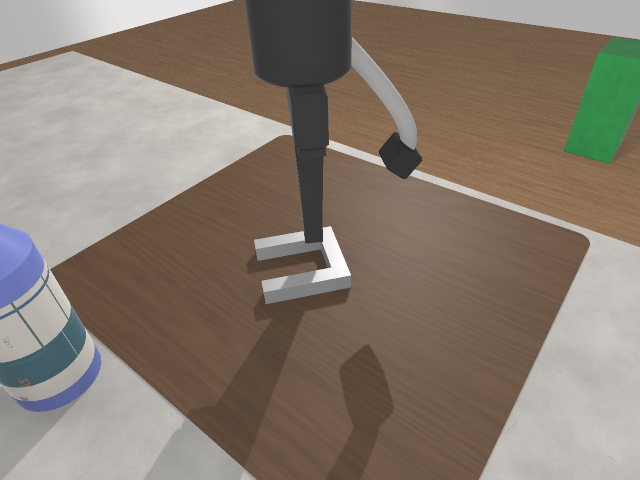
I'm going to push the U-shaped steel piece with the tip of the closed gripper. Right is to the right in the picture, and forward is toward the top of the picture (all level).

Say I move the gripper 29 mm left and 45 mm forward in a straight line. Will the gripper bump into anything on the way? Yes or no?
No
